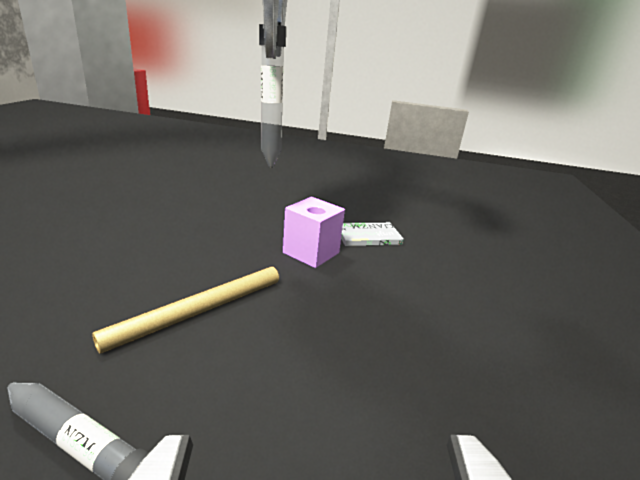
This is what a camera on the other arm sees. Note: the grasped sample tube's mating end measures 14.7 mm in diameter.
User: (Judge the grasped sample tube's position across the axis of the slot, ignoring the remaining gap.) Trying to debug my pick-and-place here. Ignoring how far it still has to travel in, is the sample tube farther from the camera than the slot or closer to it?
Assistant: Closer

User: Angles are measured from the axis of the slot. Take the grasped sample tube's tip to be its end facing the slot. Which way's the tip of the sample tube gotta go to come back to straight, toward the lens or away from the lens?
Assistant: Away

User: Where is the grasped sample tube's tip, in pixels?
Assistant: [271, 167]

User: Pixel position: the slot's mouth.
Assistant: [316, 210]

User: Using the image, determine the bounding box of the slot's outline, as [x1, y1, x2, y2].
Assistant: [306, 206, 325, 214]

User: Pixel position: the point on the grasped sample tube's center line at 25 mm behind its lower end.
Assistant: [271, 132]

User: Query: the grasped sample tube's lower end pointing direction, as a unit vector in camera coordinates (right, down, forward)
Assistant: [-0.06, 0.91, 0.41]

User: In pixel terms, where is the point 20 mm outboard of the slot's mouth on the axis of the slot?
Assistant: [318, 187]

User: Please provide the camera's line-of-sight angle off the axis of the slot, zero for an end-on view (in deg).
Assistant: 66

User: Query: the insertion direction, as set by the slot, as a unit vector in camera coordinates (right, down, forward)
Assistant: [-0.09, 0.88, 0.47]

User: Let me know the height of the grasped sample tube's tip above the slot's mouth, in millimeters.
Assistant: 38.9

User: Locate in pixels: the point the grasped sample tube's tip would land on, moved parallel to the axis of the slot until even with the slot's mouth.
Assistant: [269, 215]

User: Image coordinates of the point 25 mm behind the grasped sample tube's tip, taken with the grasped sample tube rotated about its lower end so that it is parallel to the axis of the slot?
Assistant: [272, 133]
